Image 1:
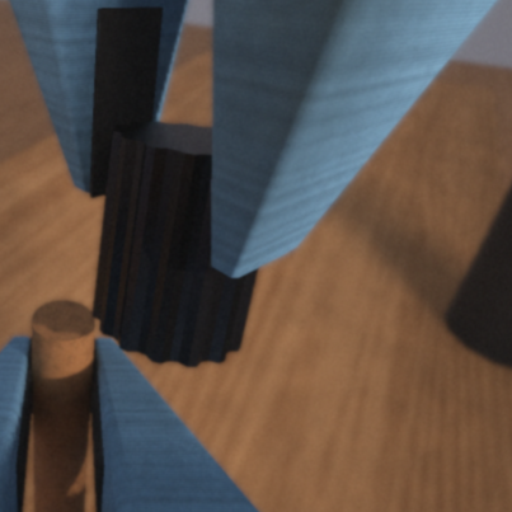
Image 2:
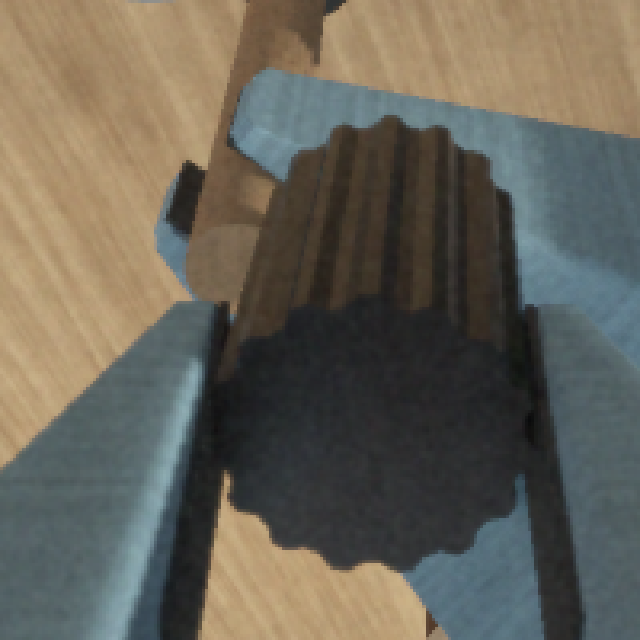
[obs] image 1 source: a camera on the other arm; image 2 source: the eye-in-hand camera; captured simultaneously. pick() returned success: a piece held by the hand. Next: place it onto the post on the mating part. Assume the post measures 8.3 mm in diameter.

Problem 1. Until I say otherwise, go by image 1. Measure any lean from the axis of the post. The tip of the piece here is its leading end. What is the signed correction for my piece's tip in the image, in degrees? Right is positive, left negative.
3°
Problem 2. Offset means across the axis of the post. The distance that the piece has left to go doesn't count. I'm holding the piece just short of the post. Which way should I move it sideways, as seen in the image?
Left.
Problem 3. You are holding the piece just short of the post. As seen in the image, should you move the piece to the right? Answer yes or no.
No
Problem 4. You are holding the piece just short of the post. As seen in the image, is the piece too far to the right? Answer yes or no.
Yes
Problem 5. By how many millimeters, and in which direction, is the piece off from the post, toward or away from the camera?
3.7 mm toward the camera
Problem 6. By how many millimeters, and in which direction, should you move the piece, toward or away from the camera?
3.7 mm away from the camera
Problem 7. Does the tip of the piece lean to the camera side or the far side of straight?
It leans to the camera side, by 7°.
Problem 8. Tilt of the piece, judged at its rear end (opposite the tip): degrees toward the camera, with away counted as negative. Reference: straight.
-7°
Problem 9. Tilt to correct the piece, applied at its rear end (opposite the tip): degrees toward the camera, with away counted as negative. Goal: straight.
7°
